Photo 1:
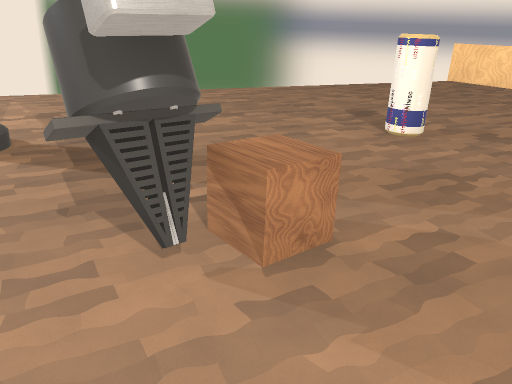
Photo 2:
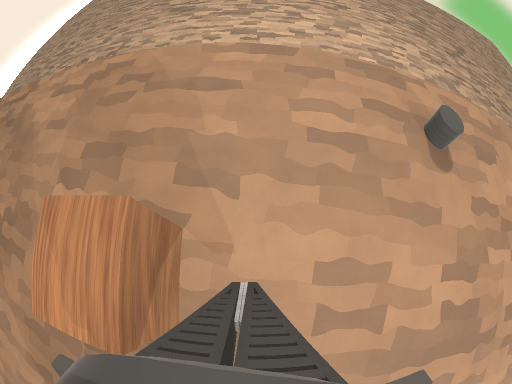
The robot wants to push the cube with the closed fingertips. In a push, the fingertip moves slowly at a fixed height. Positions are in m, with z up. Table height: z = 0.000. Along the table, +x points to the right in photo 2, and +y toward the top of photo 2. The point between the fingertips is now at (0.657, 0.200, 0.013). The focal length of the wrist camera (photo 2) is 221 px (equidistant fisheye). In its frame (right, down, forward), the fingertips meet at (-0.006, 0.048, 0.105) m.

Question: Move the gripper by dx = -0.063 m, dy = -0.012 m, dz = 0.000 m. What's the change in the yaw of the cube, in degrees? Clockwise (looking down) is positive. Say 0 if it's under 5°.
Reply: 47
